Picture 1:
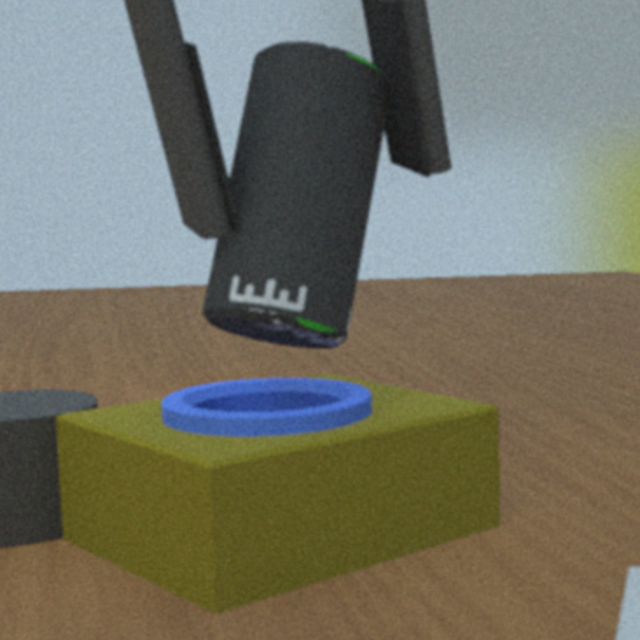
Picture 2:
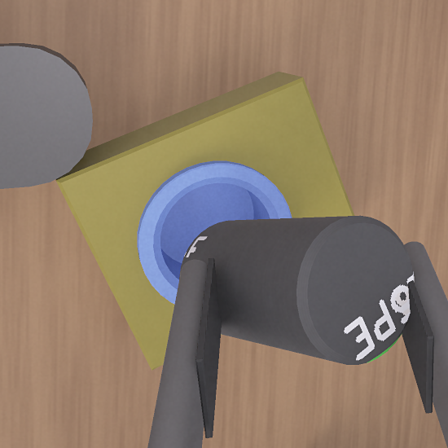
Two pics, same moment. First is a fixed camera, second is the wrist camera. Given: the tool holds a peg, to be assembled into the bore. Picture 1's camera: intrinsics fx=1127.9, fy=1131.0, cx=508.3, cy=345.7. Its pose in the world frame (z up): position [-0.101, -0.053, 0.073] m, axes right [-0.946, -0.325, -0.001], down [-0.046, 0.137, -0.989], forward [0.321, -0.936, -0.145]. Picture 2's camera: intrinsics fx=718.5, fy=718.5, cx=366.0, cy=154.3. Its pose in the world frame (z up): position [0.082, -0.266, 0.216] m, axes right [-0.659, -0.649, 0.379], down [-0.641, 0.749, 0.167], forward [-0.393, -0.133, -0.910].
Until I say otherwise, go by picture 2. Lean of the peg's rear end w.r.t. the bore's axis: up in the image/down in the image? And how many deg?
up, 13.3°
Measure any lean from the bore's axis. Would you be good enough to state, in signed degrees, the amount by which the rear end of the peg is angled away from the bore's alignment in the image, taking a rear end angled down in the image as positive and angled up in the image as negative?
-13.3°
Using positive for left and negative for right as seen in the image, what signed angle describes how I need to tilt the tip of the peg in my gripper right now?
-15.9°
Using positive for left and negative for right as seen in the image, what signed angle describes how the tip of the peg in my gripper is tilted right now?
15.9°
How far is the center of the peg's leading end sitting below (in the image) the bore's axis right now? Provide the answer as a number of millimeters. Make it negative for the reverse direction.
5.9
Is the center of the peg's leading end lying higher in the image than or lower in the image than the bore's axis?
lower
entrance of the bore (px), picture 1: (268, 395)
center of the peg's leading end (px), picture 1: (273, 333)
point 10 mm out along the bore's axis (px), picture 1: (266, 346)
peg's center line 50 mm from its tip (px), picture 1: (319, 95)
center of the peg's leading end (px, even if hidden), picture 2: (230, 276)
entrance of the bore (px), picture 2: (219, 239)
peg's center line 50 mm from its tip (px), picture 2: (346, 288)
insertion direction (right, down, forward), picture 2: [-0.38, -0.17, 0.91]
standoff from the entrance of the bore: 13.2 mm
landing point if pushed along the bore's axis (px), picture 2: (220, 260)
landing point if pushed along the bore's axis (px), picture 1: (276, 400)
